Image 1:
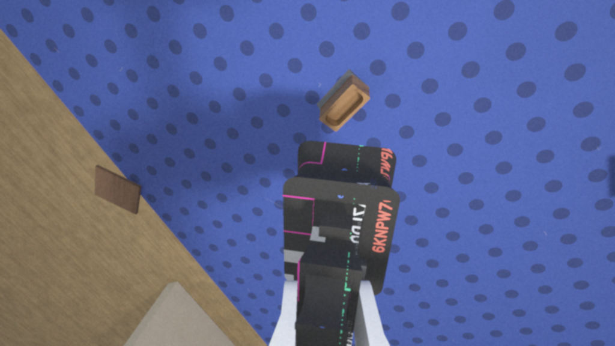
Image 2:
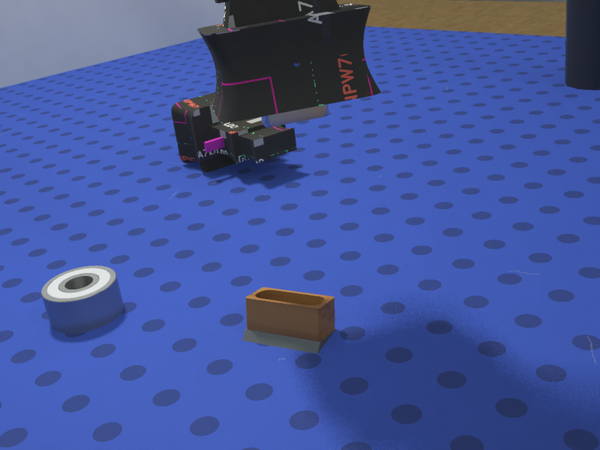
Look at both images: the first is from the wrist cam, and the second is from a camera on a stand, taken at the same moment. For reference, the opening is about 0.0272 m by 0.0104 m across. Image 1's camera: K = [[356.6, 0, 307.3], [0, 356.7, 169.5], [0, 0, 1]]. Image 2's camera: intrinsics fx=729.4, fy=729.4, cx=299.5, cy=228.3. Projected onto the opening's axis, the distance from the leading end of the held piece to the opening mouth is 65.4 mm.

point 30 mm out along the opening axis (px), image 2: (287, 218)
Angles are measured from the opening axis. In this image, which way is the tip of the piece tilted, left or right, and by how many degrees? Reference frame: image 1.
Right, 4 degrees
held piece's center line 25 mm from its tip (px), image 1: (338, 224)
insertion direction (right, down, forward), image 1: [0.08, -0.64, 0.76]
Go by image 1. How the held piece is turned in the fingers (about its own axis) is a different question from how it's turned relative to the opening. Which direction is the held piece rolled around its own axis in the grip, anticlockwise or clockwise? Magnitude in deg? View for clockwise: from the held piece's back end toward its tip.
1 deg clockwise
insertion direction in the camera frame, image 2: [0.02, 0.97, 0.23]
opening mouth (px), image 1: (343, 109)
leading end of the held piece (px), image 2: (296, 120)
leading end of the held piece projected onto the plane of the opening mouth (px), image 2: (300, 296)
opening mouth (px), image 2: (289, 297)
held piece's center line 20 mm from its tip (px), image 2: (287, 63)
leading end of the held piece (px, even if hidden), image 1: (343, 189)
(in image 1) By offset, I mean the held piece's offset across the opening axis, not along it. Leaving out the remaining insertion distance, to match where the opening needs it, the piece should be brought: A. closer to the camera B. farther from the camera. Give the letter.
A
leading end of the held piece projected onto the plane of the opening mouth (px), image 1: (344, 114)
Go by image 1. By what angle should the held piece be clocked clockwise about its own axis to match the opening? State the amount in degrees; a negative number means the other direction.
37
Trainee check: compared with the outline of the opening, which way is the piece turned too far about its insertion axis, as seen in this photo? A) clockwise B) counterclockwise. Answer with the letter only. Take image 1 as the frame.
B
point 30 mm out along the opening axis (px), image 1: (343, 138)
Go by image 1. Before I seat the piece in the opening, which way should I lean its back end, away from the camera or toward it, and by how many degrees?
Away from the camera, by 9 degrees.
